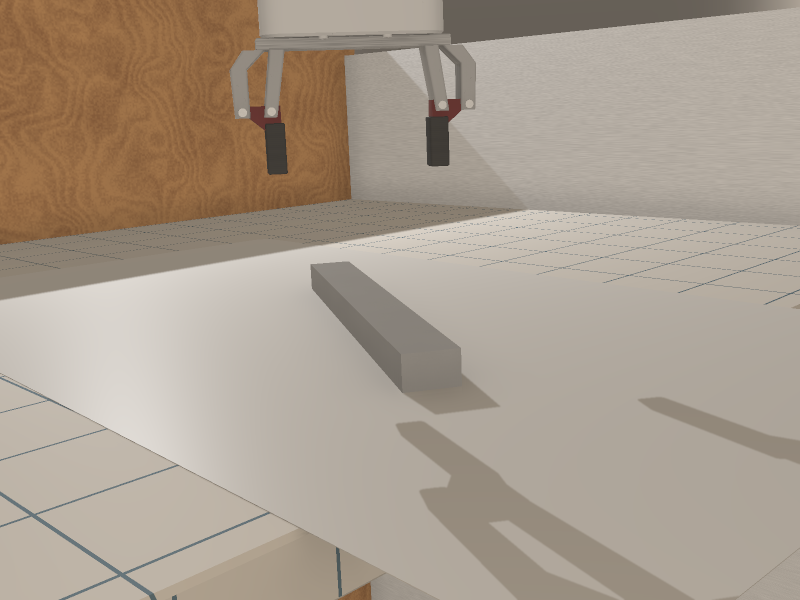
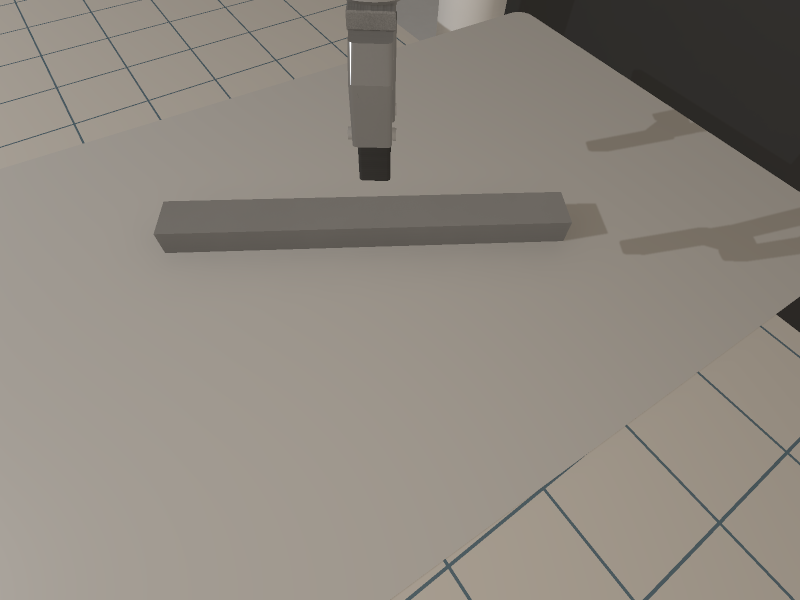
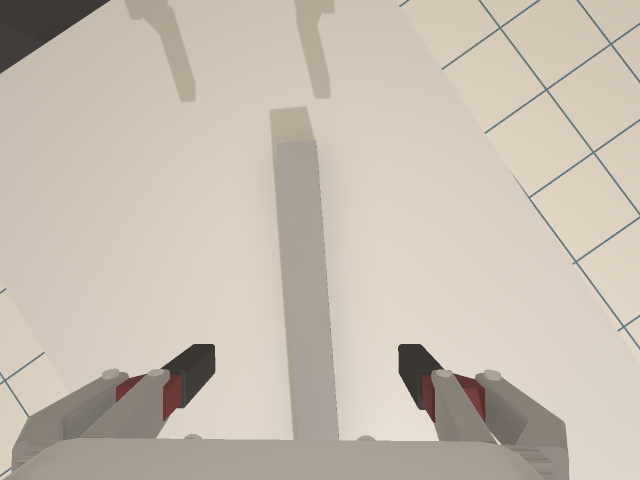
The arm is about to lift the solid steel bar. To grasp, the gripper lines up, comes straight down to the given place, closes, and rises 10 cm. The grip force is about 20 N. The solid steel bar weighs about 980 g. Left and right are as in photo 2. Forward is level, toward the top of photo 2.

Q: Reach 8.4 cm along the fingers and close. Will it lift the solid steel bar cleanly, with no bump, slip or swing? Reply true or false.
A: true
